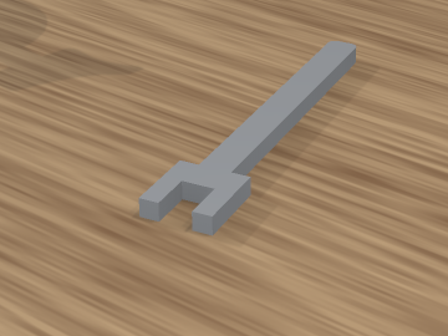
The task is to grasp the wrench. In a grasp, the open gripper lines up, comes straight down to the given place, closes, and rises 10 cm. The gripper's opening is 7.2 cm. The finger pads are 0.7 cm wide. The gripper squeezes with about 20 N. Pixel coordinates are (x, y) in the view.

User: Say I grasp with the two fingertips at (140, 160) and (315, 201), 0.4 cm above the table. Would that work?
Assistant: Yes.
